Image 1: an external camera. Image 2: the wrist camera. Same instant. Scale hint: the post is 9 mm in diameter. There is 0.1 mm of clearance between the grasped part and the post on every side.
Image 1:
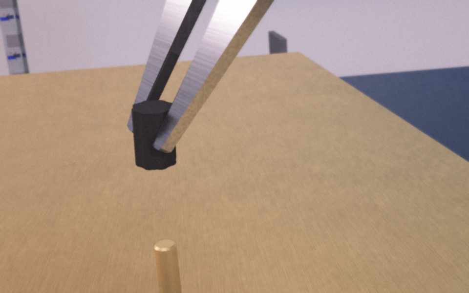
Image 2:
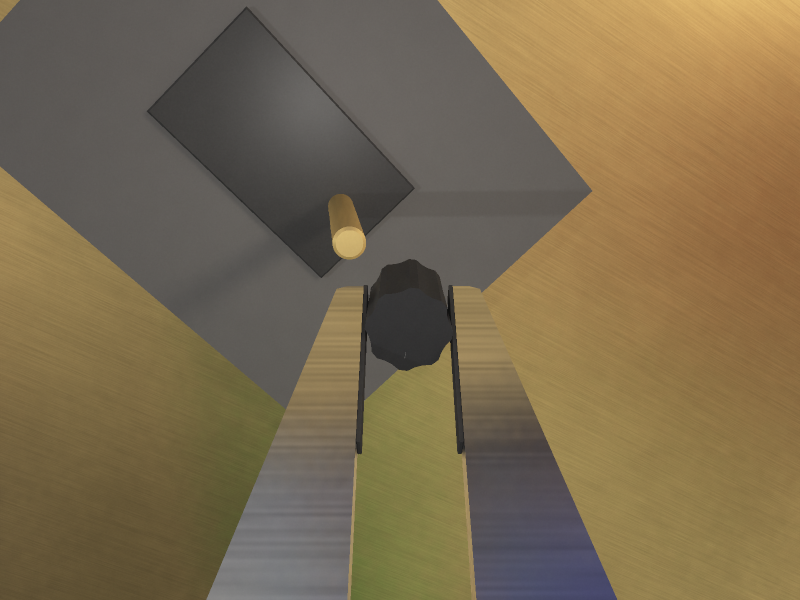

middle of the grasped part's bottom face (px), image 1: [156, 161]
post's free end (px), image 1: [165, 243]
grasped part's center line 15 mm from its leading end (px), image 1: [154, 126]
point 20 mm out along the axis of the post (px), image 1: [159, 196]
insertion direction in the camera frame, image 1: [0.07, 0.95, 0.29]
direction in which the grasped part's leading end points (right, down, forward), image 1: [0.00, 0.92, 0.39]
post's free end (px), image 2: [349, 243]
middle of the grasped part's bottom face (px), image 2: [407, 295]
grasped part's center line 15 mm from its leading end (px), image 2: [408, 316]
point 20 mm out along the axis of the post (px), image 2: [353, 261]
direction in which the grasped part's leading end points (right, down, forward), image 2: [0.00, -0.29, 0.96]
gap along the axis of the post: 30.0 mm
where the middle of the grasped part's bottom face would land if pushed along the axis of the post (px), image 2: [392, 262]
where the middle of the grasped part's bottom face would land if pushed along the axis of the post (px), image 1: [163, 230]
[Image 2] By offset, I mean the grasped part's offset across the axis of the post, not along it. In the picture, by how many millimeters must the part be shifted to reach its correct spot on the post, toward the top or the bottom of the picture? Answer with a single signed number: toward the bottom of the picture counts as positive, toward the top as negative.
-5.5 mm
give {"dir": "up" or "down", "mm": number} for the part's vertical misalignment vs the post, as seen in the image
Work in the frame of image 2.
{"dir": "down", "mm": 5.5}
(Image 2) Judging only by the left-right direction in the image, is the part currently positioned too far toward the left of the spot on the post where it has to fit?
No
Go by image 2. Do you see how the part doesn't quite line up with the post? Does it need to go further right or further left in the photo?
It needs to go further left.
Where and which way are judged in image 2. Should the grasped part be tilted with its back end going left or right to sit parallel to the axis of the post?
right
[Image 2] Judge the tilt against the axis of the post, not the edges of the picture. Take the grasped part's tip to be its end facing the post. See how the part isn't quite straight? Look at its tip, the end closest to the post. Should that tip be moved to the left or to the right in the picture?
Left
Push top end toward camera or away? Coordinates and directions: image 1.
away
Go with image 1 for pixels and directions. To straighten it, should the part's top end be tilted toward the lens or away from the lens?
Away from the lens, 6.6 degrees.
